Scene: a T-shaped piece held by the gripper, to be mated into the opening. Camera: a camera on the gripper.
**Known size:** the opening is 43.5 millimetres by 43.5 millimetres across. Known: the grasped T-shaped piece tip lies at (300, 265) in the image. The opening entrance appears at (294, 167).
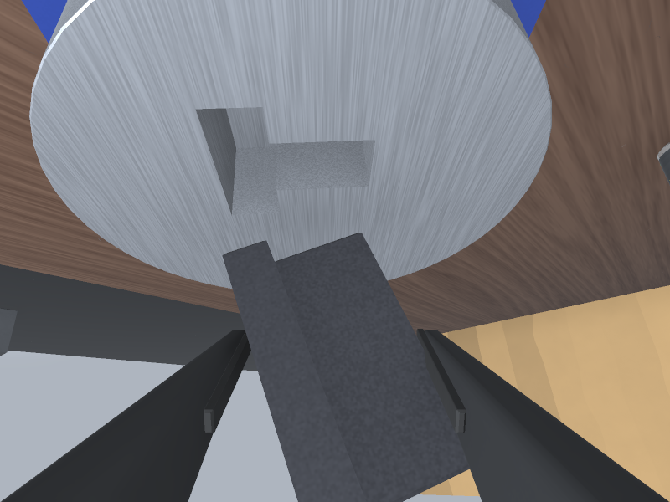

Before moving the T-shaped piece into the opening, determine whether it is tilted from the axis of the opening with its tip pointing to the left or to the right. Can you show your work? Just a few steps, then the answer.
Tip at (300, 265)
50 mm back along its center line: (367, 426)
If it were straight, that would be at (305, 442)
The difference has a component of 62.0 px to the right
At about 4.0 px/mm, that's 62.0 / 4.0 = 15.5 mm
Its back end leans asin(15.5 / 50) = 18° that way, so its tip points to the left
Answer: left
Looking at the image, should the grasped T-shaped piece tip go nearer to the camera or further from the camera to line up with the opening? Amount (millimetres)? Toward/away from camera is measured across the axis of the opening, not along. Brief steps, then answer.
Tip at (300, 265), opening at (294, 167)
Gap along the axis ≈ 18.6 mm
Pushed straight in, it lands at (298, 215)
Its miss has a component of 47.4 px further from the camera
Scale that way ≈ 2.01 px/mm
Offset = 47.4 / 2.01 = 23.6 mm
Answer: nearer, 23.6 mm
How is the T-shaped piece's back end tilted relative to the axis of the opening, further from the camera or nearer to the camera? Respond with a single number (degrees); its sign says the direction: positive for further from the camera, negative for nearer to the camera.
-3
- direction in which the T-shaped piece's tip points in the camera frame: [-0.38, -0.79, 0.49]
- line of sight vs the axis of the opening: 49 deg
